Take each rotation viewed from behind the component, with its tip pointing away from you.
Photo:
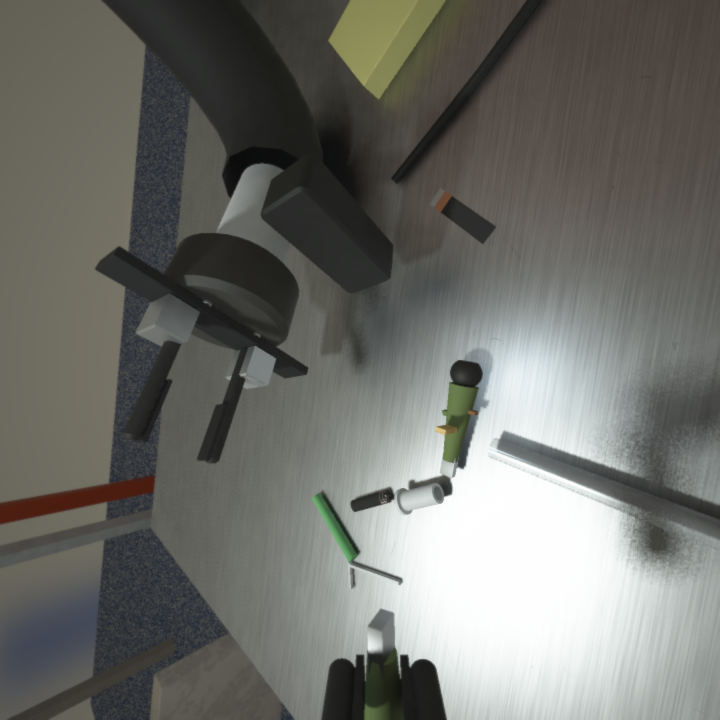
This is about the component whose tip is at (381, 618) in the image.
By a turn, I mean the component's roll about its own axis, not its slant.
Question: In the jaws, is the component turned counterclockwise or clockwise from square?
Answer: Counterclockwise

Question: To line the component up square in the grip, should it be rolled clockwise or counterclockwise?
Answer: Clockwise

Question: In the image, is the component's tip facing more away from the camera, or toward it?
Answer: Toward
